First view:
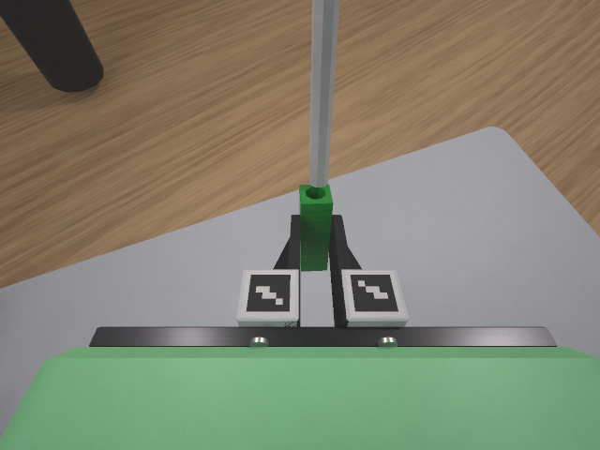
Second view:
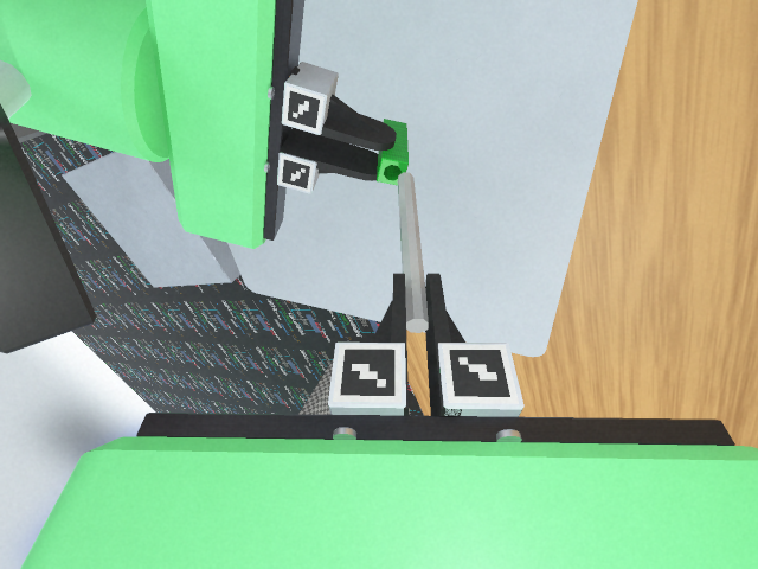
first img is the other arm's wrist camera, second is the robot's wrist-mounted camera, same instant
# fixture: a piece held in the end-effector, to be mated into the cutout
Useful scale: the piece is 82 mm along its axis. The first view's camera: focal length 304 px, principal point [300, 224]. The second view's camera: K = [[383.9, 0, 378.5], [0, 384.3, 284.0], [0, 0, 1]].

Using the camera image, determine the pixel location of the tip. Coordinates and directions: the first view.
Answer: [318, 182]
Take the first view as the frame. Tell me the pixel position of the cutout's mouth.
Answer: [315, 192]
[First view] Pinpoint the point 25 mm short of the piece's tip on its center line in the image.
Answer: [320, 120]
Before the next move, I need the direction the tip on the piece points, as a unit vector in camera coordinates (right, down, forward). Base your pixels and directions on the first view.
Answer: [0.01, 0.75, 0.66]
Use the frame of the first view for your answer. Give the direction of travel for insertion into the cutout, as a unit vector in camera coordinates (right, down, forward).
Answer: [0.00, 0.73, 0.68]
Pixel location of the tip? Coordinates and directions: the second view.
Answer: [405, 179]
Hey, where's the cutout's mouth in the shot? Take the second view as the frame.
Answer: [392, 172]
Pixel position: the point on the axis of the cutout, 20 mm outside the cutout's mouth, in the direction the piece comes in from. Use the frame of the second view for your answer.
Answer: [392, 198]
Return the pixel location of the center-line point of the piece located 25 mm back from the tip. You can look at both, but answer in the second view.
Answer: [408, 212]
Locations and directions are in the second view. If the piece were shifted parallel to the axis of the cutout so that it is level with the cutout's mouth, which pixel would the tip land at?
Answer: [405, 179]
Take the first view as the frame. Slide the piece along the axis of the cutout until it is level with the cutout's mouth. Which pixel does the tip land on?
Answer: [318, 182]
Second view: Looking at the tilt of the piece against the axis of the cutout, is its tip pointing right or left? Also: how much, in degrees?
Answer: 1° left
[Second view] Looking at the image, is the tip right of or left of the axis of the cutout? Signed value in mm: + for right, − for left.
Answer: 5.8
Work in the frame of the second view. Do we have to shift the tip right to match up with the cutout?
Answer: No
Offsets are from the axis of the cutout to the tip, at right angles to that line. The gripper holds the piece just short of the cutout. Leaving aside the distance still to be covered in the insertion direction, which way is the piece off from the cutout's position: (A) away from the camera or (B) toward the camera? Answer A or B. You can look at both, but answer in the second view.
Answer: A
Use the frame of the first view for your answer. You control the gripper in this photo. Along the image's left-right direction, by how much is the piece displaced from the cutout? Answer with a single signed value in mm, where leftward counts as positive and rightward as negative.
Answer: -0.9 mm
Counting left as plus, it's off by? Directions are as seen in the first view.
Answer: -0.9 mm
